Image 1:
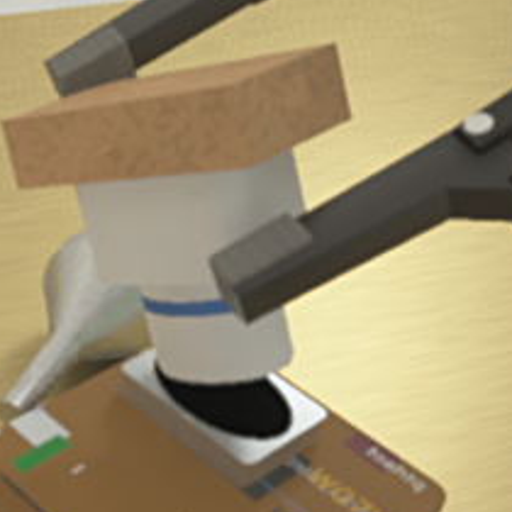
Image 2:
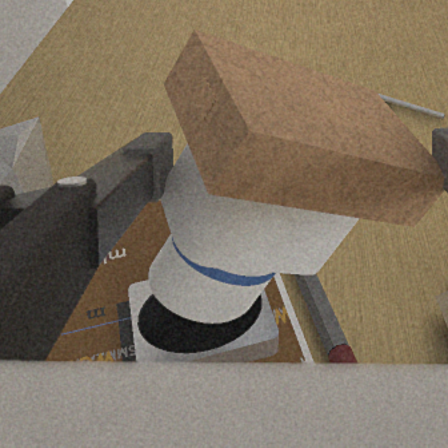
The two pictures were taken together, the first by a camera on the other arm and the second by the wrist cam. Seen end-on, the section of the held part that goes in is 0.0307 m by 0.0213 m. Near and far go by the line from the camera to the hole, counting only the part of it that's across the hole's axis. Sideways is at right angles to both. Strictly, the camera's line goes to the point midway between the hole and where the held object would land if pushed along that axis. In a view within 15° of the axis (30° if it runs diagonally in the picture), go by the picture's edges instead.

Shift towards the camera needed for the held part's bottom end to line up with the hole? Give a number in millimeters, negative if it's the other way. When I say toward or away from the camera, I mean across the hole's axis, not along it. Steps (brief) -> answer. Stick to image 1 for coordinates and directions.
Image 1: tip at (225, 363), hole at (222, 389)
Image 2: tip at (200, 287), hole at (200, 309)
Let g be the gap along the axis, d the offset away from image 1's camera, and s the offset to the right in image 1
s ≈ -0.6 mm
In image 1 it looks 5.5 mm out along the axis: 0.76 g + 0.65 d = 5.5
In image 2 it looks 5.0 mm out along the axis: 0.59 g - 0.62 d - 0.52 s = 5.0
Solving: g = 7.6 mm, d = -0.4 mm
Final answer: -0.4
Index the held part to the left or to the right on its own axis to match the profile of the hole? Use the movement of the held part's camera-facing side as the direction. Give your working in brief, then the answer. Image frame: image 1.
Across its tip, its midline runs from (170, 359) to (286, 367)
Matched to the hole, that would run from (174, 357) to (281, 369)
So it's rolled about 6° to the right
Final answer: left
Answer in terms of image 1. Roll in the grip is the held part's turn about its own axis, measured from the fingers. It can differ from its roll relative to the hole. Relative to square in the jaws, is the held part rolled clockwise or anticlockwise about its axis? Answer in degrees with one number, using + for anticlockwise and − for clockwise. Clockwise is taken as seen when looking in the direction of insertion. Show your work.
Across its tip, its midline runs from (170, 359) to (286, 367)
Square in the fingers, that would run from (194, 349) to (260, 379)
So it's rolled about 27° anticlockwise
Final answer: 27
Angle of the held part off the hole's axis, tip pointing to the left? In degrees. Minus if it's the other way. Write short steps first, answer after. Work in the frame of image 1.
Tip at (225, 363)
50 mm back along its center line: (170, 131)
If it were straight, that would be at (276, 158)
The difference has a component of 113.5 px to the left
At about 5.36 px/mm, that's 113.5 / 5.36 = 21.2 mm
Its top leans asin(21.2 / 50) = 25° that way, so its tip points to the right
Final answer: -25
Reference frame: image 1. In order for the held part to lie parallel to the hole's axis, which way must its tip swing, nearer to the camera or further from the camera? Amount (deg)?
further, 18 degrees
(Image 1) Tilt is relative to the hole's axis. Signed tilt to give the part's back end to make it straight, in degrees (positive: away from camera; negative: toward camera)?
-18°
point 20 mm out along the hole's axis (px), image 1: (240, 316)
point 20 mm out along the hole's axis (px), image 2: (197, 256)
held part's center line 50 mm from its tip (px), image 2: (303, 139)
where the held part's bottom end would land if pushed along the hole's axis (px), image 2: (201, 307)
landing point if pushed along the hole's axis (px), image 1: (218, 390)
